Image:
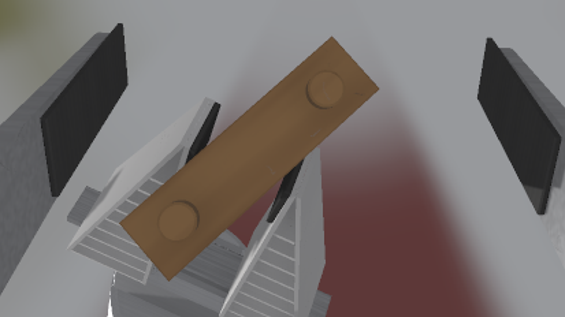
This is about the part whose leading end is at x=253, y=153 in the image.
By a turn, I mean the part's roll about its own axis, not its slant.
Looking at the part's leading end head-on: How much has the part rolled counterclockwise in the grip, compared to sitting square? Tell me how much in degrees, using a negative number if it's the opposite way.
-24
